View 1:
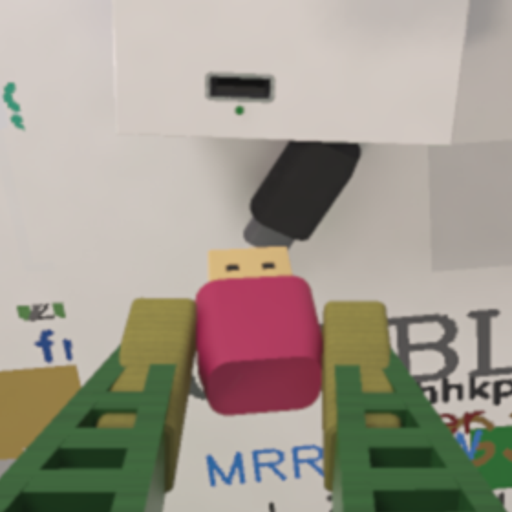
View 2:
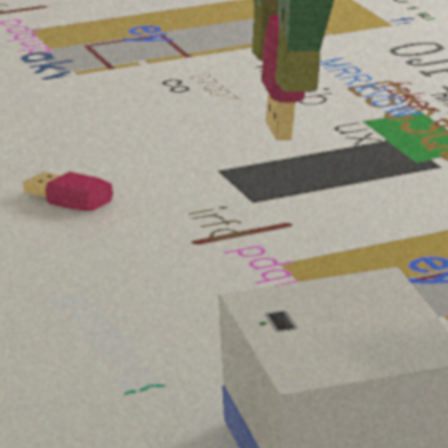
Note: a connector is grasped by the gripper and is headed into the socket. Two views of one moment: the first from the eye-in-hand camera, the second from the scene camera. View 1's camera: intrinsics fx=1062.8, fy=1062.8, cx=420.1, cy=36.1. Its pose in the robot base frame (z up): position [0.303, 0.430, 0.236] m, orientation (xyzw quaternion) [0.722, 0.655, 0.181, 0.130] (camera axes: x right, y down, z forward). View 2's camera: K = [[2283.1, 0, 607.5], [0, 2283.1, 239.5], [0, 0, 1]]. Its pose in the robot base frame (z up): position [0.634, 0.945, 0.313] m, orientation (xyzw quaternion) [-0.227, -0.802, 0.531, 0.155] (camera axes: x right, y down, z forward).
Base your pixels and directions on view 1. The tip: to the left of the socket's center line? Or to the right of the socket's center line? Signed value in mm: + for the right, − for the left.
+4.5

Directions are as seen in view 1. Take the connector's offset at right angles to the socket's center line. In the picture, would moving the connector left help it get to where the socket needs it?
Yes

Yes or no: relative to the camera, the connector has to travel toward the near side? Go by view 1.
No

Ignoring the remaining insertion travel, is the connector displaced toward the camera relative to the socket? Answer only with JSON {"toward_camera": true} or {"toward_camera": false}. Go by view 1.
{"toward_camera": true}

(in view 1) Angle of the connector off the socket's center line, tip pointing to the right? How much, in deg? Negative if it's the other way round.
-7

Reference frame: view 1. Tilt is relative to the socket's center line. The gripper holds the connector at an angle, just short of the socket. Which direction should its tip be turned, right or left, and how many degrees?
Right, 7 degrees

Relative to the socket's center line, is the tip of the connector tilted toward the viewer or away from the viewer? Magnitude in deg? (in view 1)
Away, 7 deg

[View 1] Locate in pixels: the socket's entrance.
(240, 87)

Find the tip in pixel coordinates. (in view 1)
(247, 260)

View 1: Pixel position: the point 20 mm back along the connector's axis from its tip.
(258, 335)

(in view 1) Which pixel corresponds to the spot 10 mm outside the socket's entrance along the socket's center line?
(237, 111)

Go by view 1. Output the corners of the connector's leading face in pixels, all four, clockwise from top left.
(207, 249), (286, 245), (285, 271), (207, 275)

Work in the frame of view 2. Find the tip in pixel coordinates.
(278, 131)

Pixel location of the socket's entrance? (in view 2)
(281, 321)

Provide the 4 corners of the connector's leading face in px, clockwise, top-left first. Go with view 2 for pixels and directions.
(264, 121), (280, 121), (292, 140), (275, 141)

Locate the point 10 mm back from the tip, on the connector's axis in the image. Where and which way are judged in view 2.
(281, 97)

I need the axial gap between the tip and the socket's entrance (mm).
58.3 mm

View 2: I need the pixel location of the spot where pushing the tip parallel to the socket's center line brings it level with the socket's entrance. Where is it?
(288, 327)

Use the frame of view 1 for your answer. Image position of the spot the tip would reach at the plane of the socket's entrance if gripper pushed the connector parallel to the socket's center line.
(263, 84)
